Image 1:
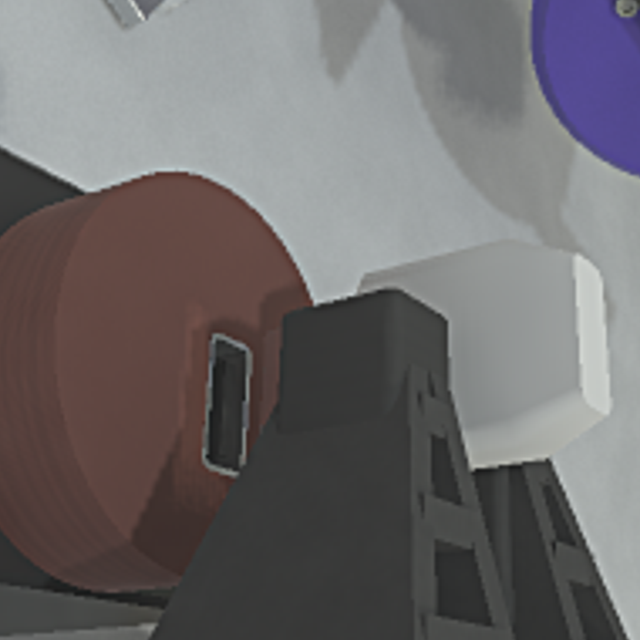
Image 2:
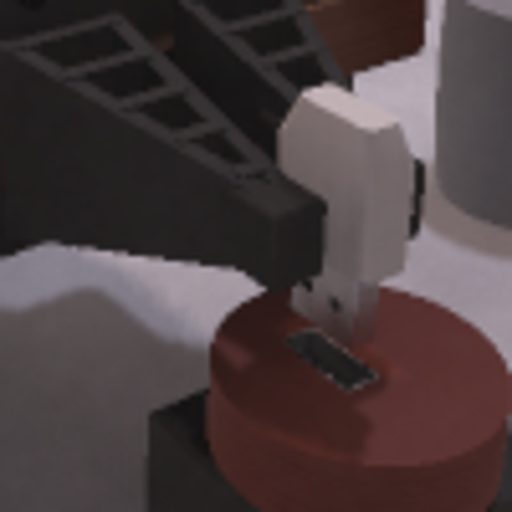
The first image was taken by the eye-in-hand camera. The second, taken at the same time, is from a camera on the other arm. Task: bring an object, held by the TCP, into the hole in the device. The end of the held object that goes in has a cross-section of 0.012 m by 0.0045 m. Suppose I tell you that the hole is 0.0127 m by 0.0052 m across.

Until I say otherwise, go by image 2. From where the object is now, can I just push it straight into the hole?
Yes. It's lined up and straight, so slide it straight in.
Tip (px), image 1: (275, 396)
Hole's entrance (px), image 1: (227, 404)
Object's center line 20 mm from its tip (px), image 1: (454, 360)
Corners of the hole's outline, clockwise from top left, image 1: (214, 336), (247, 351), (240, 473), (205, 462)
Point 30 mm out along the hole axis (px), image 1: (496, 353)
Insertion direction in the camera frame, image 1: [-0.86, 0.21, 0.47]
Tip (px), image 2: (331, 324)
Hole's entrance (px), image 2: (329, 358)
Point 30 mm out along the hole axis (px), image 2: (343, 169)
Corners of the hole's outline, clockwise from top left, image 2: (284, 340), (312, 328), (376, 376), (347, 389)
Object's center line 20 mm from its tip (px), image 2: (341, 197)
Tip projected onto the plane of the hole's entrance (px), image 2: (328, 358)
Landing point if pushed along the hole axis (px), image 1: (228, 405)
